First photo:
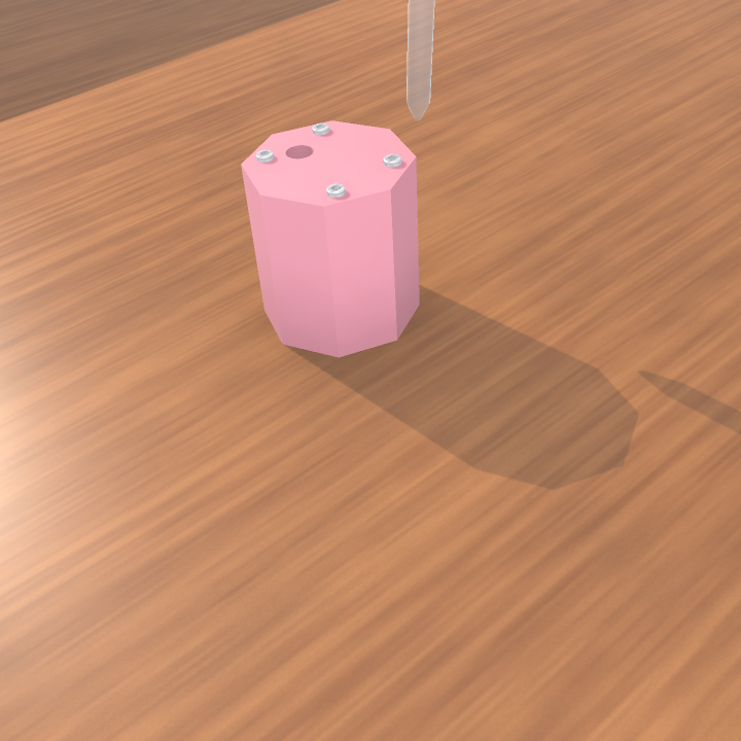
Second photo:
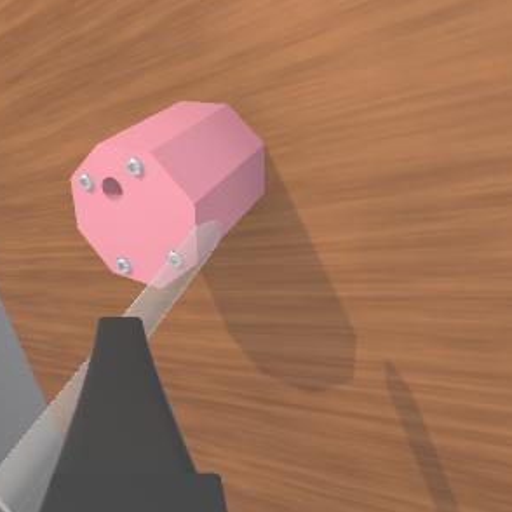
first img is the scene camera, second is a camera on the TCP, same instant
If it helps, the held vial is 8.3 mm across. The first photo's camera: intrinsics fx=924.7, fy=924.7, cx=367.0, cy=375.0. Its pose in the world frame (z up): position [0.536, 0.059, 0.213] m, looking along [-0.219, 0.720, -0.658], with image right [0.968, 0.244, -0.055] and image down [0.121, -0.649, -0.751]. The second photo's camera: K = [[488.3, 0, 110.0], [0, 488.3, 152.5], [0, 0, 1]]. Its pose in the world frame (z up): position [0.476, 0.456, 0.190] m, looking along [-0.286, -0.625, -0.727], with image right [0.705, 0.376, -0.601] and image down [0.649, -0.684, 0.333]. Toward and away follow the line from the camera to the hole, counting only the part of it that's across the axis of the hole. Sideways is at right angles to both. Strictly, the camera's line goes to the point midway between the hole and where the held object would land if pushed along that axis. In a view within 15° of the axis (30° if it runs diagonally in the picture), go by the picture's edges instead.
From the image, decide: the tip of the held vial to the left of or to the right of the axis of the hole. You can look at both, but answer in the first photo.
right

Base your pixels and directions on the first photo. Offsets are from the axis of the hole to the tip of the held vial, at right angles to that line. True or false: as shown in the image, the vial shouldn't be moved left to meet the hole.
False

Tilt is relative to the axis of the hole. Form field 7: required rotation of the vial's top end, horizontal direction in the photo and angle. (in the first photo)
Left, 2°

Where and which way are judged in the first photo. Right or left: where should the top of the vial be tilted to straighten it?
left

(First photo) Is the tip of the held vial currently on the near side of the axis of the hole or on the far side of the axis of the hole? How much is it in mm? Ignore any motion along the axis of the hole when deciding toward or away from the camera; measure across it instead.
12.7 mm to the far side

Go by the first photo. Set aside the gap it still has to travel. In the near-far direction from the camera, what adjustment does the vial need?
Move it nearer the camera.

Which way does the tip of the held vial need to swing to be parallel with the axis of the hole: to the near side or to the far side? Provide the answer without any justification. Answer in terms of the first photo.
near side

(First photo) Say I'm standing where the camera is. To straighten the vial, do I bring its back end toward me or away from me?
Away
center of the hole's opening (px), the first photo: (299, 151)
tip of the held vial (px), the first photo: (417, 119)
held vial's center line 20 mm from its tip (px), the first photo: (419, 69)
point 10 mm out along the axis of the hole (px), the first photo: (296, 125)
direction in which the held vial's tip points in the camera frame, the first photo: [0.01, 0.62, 0.78]
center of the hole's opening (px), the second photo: (112, 189)
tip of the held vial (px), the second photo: (217, 222)
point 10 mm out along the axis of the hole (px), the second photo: (95, 200)
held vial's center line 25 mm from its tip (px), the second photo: (176, 273)
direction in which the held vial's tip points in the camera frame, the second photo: [0.59, -0.49, 0.63]
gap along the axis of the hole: 3.0 mm
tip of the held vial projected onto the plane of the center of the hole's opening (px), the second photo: (221, 218)
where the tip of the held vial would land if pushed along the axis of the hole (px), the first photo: (417, 126)

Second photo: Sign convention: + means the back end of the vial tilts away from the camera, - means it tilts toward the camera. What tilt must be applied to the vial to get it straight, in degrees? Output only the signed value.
-8

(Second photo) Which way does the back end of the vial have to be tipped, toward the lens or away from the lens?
Toward the lens
